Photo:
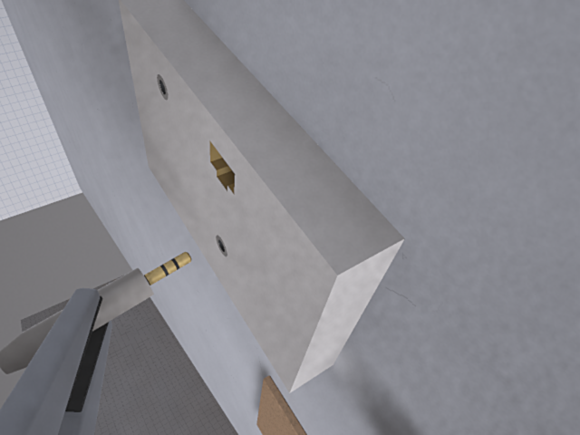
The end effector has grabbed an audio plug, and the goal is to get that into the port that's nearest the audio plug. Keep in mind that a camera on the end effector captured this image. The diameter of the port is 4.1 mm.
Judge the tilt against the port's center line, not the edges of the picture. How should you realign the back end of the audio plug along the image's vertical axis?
Tilt it up

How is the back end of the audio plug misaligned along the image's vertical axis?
Tilted down

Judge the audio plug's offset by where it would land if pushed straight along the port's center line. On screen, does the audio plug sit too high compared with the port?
Yes

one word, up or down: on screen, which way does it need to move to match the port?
down

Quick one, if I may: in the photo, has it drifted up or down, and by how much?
Up, 1.2 mm
